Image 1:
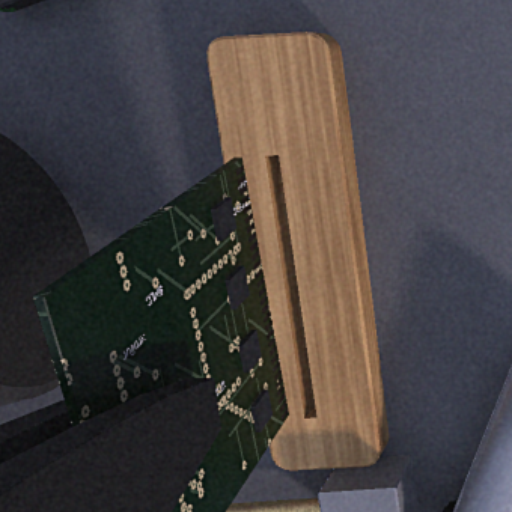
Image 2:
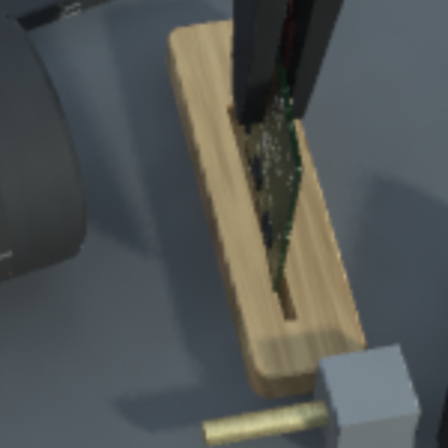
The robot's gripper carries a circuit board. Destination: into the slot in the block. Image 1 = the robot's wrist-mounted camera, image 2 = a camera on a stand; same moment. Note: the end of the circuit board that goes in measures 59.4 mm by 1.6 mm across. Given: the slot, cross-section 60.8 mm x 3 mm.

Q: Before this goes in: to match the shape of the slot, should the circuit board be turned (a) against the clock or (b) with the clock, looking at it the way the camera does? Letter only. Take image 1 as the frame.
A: a
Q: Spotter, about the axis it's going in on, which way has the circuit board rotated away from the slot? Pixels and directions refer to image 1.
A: Clockwise
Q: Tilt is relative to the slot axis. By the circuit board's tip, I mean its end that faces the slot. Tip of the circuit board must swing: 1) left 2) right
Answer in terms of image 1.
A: 1
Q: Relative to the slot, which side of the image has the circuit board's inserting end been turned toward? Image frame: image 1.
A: Right
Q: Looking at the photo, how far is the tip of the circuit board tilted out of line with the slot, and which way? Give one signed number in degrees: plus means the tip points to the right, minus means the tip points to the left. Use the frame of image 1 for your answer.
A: 2°
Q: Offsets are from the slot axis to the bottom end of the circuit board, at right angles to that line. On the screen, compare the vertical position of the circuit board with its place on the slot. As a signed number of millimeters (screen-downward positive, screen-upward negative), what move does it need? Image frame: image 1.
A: +2.6 mm
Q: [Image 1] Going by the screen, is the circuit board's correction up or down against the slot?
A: The correction is down on the screen.
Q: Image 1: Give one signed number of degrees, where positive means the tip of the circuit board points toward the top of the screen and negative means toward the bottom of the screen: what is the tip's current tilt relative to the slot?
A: 10
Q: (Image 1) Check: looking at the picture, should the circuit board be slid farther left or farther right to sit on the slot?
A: Farther right
